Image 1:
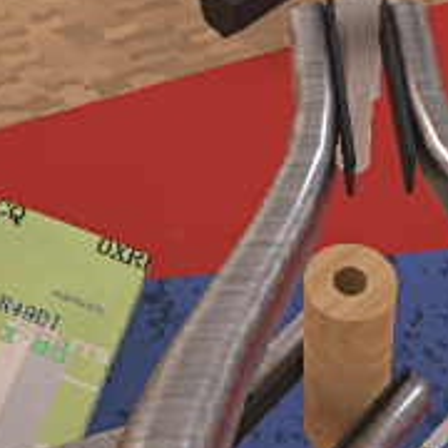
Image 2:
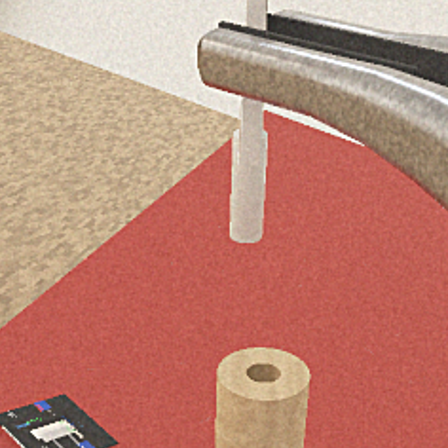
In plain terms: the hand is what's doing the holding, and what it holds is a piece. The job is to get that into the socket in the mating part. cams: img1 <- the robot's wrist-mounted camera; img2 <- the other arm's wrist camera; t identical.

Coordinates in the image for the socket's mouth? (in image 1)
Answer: (350, 281)

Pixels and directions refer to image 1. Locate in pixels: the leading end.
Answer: (352, 161)

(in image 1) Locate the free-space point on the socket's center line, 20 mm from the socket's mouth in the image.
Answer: (353, 193)

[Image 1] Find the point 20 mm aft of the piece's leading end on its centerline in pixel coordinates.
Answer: (357, 60)

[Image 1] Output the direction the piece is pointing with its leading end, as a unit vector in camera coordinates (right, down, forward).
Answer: [0.04, 0.80, 0.60]

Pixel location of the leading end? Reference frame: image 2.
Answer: (245, 236)

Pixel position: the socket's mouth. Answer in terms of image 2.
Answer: (263, 372)

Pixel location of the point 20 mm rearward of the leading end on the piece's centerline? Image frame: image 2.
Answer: (252, 96)

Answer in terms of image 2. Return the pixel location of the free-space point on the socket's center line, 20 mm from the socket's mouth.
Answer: (270, 254)

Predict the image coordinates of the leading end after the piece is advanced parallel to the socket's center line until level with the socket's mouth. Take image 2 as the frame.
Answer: (240, 359)

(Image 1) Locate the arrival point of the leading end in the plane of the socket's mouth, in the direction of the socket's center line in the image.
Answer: (349, 254)

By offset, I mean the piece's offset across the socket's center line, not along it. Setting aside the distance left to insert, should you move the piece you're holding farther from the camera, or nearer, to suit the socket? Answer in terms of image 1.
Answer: Nearer

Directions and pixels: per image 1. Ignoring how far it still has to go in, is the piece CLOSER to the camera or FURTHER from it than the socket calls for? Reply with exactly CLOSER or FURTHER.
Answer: FURTHER

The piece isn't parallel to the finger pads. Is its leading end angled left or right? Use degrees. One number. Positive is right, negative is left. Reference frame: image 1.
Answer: 0

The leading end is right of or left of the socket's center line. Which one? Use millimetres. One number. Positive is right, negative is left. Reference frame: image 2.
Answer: -4

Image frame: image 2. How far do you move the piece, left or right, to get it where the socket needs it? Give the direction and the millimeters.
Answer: 4 mm right
